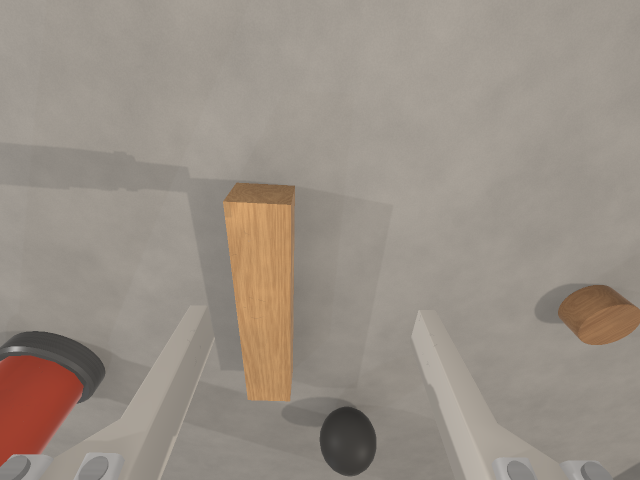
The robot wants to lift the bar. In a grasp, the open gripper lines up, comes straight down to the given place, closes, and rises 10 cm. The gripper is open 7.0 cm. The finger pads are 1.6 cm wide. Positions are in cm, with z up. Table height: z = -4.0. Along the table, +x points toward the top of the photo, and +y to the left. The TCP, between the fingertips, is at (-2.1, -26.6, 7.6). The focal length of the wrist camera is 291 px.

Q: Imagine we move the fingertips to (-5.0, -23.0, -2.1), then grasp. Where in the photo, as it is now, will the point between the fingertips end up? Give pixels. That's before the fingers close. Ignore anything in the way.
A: (264, 245)

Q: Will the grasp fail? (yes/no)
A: no
